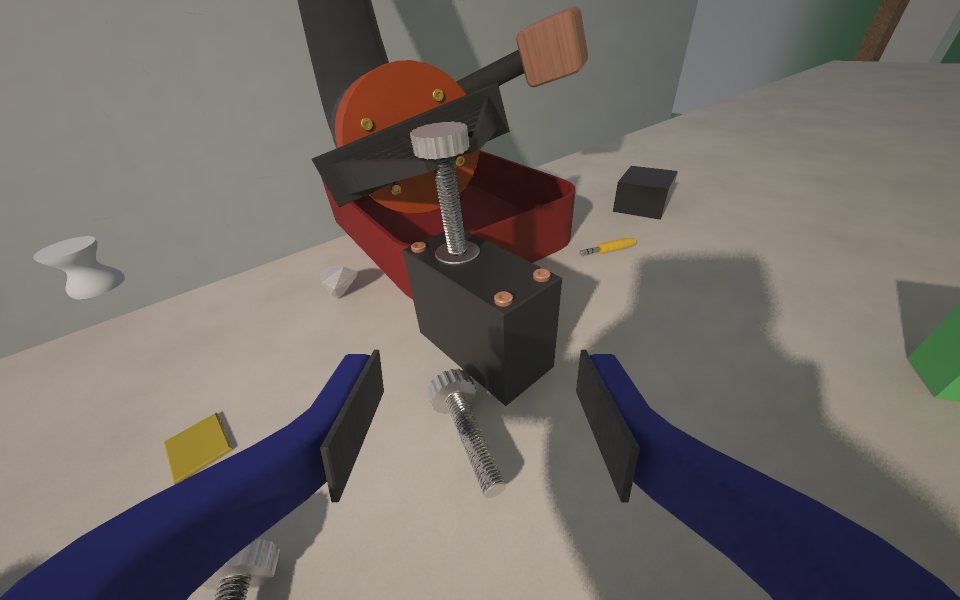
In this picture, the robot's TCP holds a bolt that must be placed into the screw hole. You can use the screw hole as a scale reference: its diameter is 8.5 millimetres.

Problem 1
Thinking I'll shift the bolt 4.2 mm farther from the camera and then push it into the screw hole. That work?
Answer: No. Tilt the bolt's top 2.1° right, pivoting on its lower end. Then make that move, and push it straight in.
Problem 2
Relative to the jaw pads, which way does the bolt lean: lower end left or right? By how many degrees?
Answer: left, 9.3°
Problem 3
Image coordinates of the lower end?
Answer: (457, 250)
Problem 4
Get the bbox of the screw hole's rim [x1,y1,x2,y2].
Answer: [447, 245, 467, 255]
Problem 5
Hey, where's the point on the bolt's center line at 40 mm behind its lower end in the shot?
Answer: (441, 150)
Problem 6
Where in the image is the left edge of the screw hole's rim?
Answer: (447, 251)
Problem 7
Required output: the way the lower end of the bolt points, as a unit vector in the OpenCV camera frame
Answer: [0.10, 0.77, 0.63]
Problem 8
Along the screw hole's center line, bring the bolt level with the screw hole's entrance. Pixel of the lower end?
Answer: (457, 255)
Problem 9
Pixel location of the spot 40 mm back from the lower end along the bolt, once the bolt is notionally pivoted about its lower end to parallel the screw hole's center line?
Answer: (445, 149)
